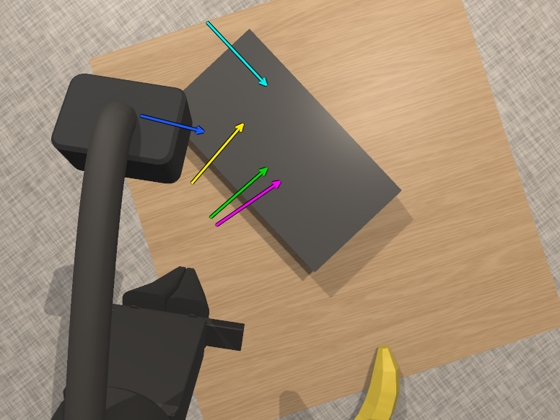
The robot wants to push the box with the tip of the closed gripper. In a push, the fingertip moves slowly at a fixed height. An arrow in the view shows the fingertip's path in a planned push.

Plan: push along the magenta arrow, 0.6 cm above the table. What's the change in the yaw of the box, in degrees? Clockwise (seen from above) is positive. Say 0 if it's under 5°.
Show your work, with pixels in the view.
The push goes from [216, 225] to [279, 181].
In the view, it goes mostly right.
The center of mass is at [281, 152].
The push's line passes below the center of mass.
Pushing right, below the center of mass, turns it counterclockwise.
Answer: -15
